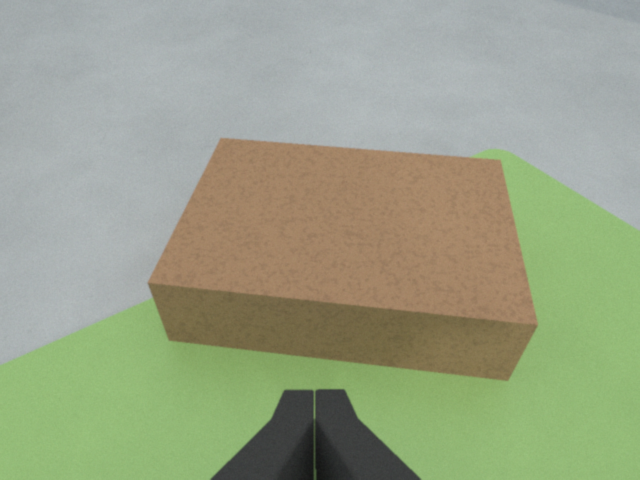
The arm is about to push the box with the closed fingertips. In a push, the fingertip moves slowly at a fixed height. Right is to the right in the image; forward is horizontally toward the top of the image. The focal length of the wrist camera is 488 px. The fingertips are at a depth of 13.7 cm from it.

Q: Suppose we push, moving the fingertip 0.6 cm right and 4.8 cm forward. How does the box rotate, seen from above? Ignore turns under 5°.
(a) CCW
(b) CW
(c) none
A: c

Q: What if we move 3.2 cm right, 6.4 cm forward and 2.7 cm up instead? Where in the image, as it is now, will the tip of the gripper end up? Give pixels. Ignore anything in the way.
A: [410, 204]
